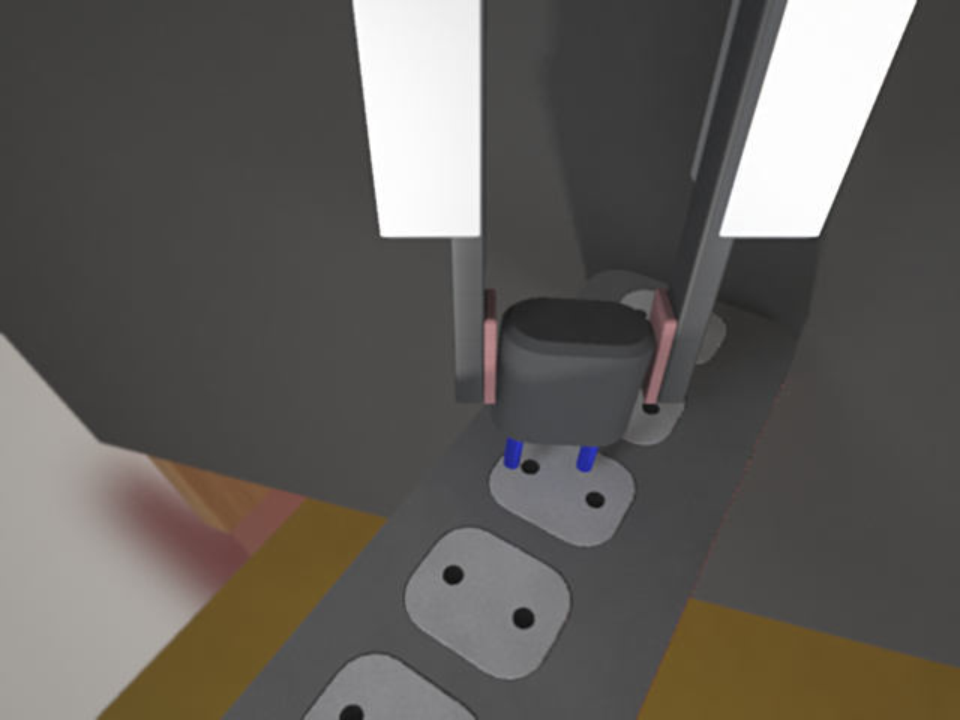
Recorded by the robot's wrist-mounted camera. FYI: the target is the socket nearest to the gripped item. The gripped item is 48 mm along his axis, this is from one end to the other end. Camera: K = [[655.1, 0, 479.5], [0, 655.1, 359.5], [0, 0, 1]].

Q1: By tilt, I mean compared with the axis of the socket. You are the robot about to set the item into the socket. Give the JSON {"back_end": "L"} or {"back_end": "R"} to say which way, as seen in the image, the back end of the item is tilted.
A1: {"back_end": "R"}

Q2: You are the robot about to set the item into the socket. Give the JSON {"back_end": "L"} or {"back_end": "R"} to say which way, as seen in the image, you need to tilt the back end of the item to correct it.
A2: {"back_end": "L"}

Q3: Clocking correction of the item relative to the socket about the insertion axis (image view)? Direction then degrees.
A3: CW 33 deg

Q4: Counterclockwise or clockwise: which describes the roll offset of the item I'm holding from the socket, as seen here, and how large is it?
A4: Counterclockwise, 33°.

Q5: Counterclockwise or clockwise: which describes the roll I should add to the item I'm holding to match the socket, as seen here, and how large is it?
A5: Clockwise, 33°.

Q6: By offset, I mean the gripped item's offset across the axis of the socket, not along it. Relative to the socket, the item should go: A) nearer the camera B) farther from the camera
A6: A

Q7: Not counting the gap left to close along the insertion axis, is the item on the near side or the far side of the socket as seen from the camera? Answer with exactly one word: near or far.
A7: far

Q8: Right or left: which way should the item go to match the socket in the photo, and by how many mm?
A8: Right, 4 mm

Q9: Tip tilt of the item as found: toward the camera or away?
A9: As found, the tip is tilted 4° toward the camera.
